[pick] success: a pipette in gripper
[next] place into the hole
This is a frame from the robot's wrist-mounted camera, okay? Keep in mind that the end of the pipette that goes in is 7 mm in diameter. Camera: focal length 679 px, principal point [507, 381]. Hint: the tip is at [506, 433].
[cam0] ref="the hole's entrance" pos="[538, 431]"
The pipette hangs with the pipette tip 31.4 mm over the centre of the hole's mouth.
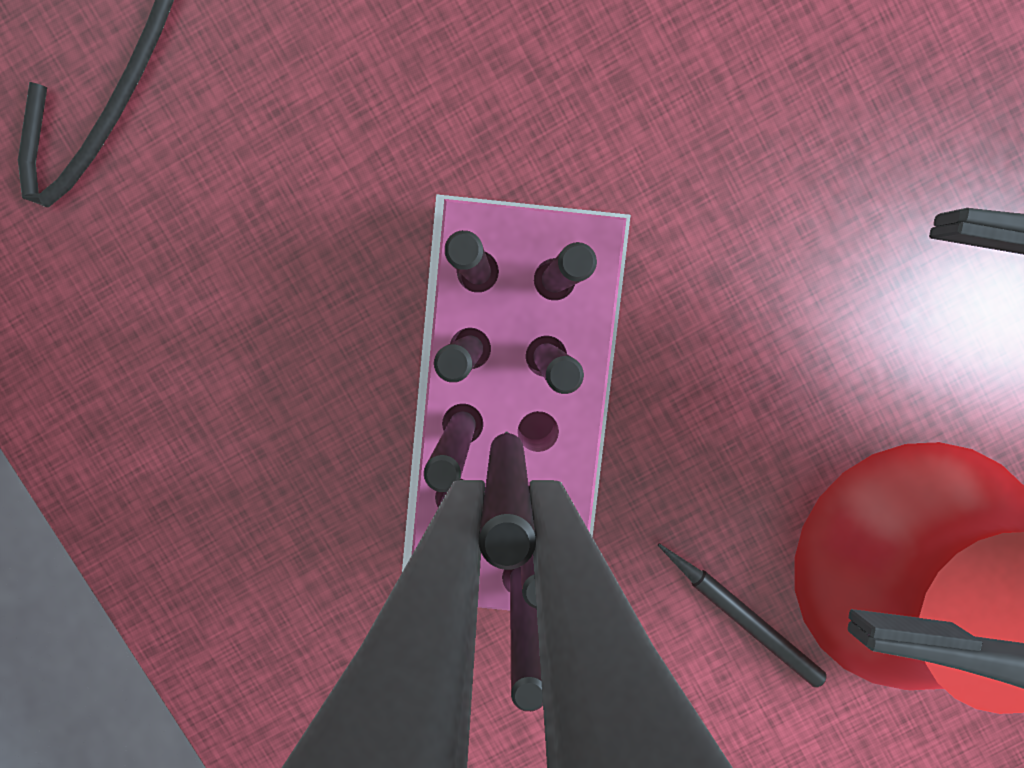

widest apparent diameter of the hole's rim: 41 px
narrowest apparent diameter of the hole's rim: 40 px
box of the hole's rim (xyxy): [517, 411, 558, 451]
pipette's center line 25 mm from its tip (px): [506, 450]
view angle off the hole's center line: 10°
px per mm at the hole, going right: 2.9
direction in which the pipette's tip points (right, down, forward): [0.00, -0.10, 1.00]
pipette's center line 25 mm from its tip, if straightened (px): [506, 450]
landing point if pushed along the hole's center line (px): [506, 418]

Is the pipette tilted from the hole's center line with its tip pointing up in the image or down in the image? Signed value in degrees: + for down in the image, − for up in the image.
0

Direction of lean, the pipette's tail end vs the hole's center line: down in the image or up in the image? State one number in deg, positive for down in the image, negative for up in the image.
0

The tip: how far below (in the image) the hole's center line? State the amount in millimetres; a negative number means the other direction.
-4.7

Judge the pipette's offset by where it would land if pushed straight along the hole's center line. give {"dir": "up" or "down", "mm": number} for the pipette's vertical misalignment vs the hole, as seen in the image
{"dir": "up", "mm": 4.7}
